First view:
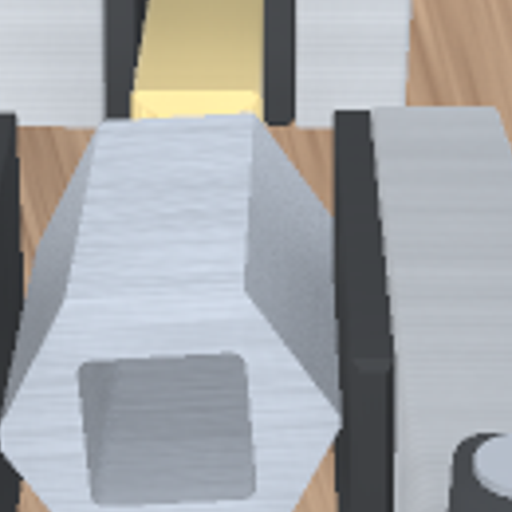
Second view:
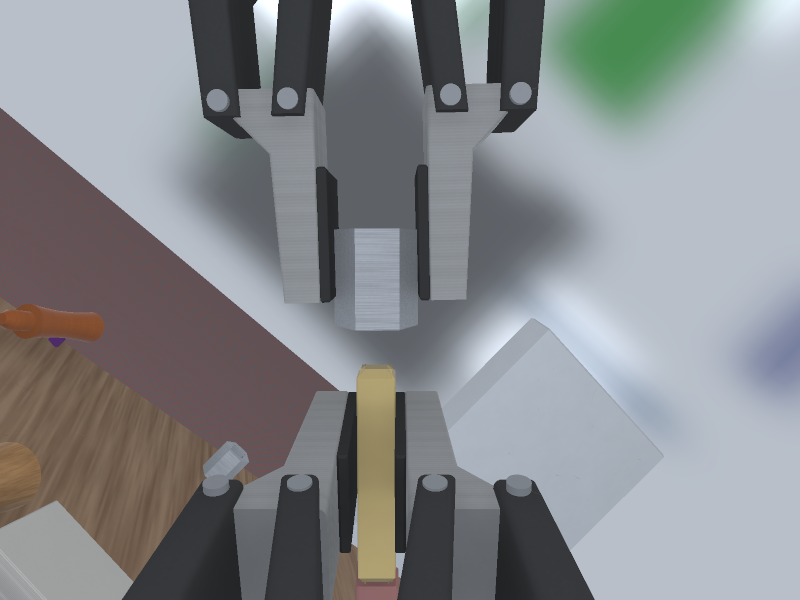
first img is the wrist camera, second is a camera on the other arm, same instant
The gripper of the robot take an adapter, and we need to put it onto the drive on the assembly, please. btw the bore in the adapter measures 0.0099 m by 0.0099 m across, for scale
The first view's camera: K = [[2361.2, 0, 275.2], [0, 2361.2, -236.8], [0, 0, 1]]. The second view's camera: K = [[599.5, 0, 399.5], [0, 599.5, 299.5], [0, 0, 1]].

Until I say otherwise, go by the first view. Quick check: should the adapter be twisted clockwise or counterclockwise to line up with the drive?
clockwise
